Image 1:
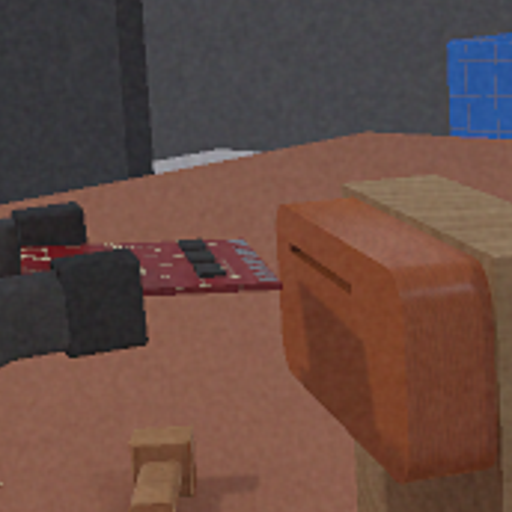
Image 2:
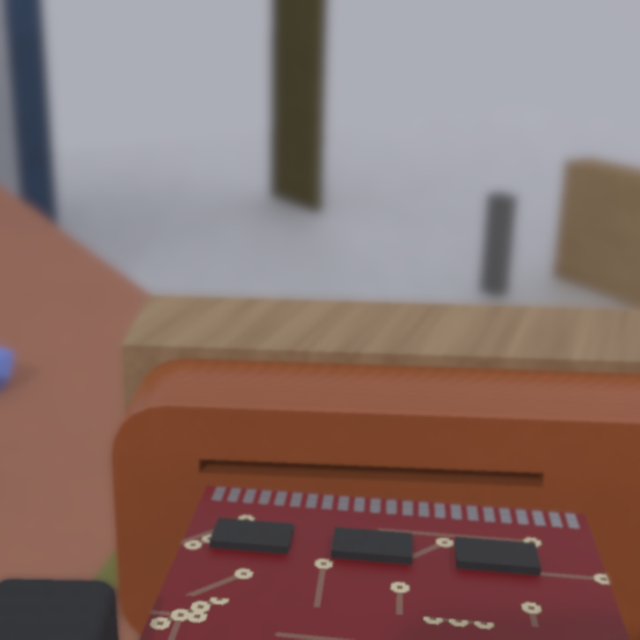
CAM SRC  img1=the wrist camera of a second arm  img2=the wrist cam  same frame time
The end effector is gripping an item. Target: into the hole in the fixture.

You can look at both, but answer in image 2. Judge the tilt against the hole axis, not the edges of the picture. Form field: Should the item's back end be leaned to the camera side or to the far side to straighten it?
The back end should be leaned 4° to the far side.
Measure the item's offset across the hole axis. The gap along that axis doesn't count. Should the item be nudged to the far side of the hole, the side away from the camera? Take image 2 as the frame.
Yes
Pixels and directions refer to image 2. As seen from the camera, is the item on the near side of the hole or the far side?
near
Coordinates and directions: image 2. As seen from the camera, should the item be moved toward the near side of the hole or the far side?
far
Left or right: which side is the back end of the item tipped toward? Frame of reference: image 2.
Left
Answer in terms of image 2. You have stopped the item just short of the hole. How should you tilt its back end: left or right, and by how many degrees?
Right, 3°
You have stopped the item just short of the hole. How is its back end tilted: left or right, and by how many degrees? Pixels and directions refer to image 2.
Left, 3°
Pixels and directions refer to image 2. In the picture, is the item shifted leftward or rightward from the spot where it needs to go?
It's shifted rightward.
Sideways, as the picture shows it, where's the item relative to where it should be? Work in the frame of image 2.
Too far right
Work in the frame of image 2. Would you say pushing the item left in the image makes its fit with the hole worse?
No
